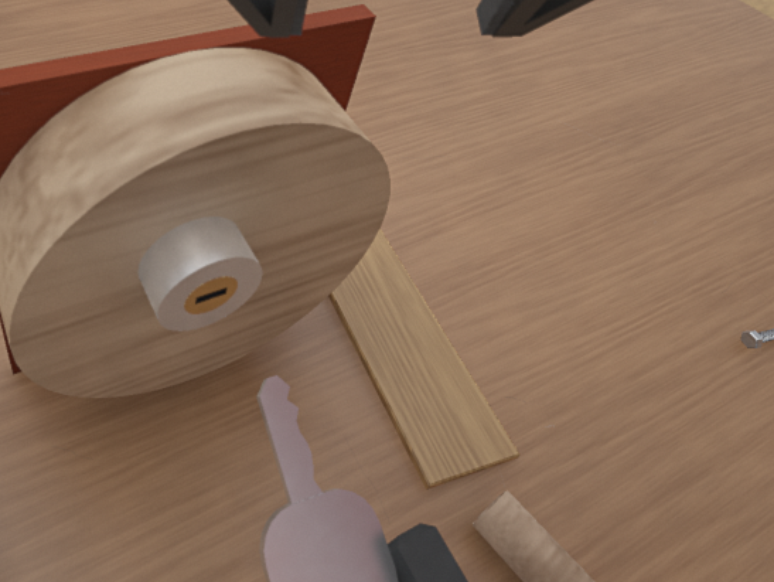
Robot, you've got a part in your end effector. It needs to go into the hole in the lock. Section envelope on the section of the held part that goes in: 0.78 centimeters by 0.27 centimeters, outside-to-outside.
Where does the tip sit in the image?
(270, 377)
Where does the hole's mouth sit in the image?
(211, 295)
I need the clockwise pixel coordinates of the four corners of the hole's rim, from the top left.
(196, 297), (227, 286), (226, 293), (194, 304)
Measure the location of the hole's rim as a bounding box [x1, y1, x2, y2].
[194, 286, 227, 304]
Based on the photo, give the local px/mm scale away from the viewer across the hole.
2.0
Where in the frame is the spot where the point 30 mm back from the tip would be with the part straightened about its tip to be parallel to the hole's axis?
(345, 515)
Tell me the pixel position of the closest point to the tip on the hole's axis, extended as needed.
(254, 378)
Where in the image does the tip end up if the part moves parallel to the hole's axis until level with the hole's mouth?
(226, 297)
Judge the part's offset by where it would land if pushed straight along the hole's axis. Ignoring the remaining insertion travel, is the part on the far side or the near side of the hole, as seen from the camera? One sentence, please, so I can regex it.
It is on the far side.
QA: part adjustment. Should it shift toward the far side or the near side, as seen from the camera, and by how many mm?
Near side, 4.5 mm
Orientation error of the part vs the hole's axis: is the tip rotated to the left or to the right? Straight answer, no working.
Right
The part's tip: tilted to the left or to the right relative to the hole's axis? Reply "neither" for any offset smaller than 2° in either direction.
Right
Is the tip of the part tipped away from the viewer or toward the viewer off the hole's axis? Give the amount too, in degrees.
Toward, 18°
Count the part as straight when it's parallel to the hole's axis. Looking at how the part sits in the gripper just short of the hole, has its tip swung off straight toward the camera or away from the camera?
Its tip has swung 18° toward the camera.
